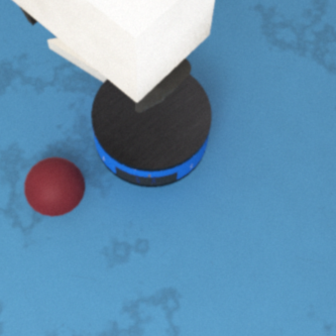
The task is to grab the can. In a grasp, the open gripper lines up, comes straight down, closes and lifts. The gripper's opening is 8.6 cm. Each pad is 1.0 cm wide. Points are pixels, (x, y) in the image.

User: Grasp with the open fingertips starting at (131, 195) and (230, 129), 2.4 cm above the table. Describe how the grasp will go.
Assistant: A finger catches its edge, and pushes it aside.
